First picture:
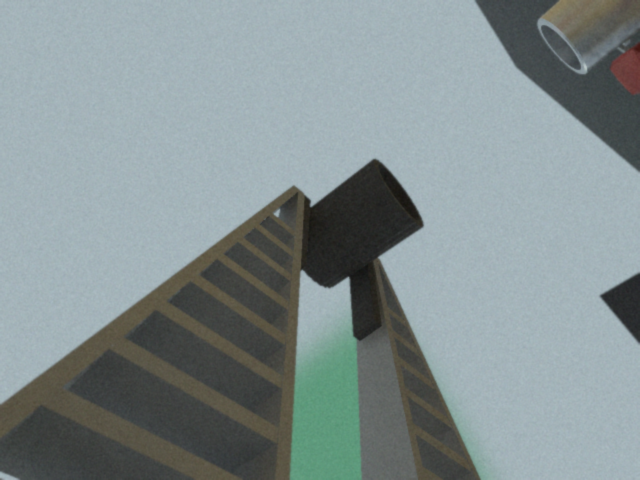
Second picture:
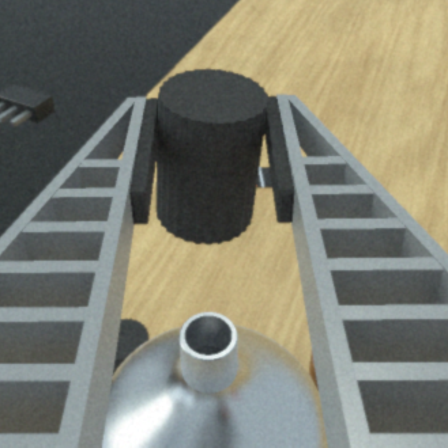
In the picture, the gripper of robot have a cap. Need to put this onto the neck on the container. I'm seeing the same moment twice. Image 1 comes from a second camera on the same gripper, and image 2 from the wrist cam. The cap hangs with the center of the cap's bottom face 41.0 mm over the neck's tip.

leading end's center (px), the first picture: [399, 192]
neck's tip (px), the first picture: [560, 47]
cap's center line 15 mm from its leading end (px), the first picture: [346, 229]
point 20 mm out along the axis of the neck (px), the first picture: [473, 121]
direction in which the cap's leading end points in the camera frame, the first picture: [0.75, -0.55, -0.36]
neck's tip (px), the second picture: [208, 334]
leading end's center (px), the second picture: [204, 210]
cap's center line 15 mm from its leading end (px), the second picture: [209, 147]
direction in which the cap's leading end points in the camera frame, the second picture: [-0.06, 0.84, 0.54]
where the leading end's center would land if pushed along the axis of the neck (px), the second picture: [208, 346]
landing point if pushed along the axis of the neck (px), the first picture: [568, 50]
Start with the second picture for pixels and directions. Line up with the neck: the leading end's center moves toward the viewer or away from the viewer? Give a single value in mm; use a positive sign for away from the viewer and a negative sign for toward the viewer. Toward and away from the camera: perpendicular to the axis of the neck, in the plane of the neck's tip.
3
